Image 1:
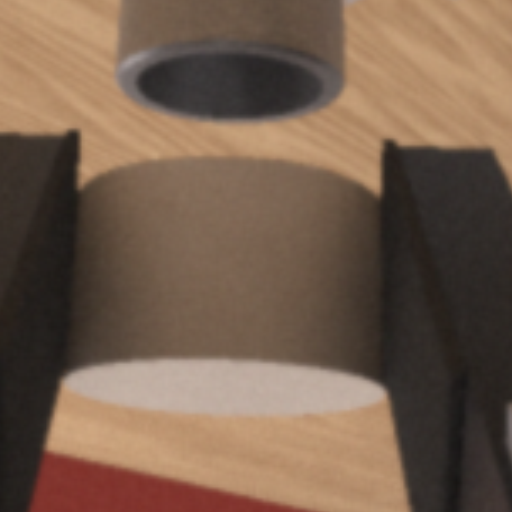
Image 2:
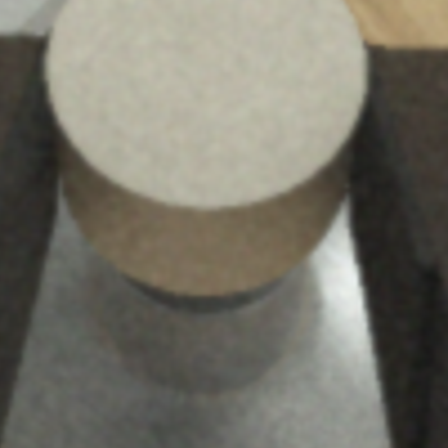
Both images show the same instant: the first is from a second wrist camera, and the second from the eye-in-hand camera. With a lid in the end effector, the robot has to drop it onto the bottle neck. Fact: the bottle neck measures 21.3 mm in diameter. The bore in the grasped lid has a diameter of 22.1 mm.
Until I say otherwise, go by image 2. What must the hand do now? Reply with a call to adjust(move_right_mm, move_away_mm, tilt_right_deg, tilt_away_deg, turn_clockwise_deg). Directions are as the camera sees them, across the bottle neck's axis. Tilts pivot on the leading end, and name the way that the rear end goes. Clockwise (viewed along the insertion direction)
adjust(0.2, 0.0, 0, 0, 0)
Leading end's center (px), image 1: (229, 201)
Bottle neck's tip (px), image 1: (229, 87)
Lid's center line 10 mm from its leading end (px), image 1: (225, 318)
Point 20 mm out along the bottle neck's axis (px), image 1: (223, 312)
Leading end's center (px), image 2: (203, 153)
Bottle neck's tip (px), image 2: (204, 208)
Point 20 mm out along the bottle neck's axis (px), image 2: (208, 98)
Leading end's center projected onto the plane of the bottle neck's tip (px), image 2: (202, 208)
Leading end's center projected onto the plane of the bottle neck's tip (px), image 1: (232, 87)
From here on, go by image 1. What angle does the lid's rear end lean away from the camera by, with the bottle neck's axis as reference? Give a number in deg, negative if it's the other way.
0.0
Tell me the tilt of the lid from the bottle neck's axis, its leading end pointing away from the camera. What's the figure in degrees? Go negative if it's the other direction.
0.0
